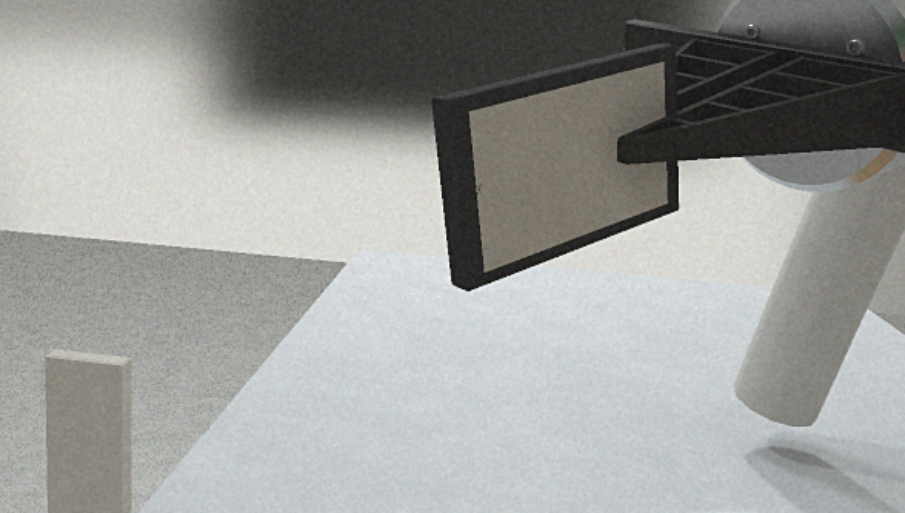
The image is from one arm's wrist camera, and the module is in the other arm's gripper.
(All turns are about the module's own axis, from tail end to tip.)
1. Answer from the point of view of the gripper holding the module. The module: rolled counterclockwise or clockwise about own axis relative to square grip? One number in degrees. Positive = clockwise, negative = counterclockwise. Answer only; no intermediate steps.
7
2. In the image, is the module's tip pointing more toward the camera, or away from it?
Toward
